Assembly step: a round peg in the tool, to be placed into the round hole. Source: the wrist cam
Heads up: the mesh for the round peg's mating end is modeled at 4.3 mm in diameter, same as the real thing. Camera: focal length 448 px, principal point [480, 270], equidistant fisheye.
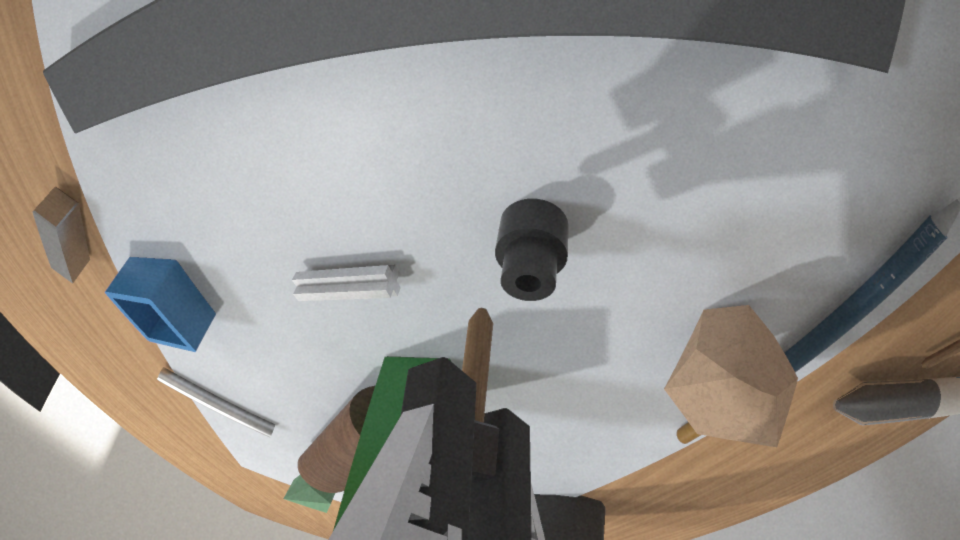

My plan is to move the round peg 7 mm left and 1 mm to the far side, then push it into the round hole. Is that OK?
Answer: Not yet. That move goes the wrong way. Swing the round peg's tail end 3° left and 5° to the near side, pivoting on its tip. Move the round peg 7 mm right and 1 mm to the far side. Then push it straight in.
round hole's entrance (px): [528, 283]
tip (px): [482, 310]
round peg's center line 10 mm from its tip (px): [476, 362]
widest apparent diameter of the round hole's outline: 26 px
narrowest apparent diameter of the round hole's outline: 17 px
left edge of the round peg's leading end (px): [477, 309]
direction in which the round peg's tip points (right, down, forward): [0.10, -0.79, 0.60]
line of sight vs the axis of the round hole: 49°
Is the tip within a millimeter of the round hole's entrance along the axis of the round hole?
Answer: no
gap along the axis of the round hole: 8 mm
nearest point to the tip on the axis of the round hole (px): [523, 320]
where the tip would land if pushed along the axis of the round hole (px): [489, 273]
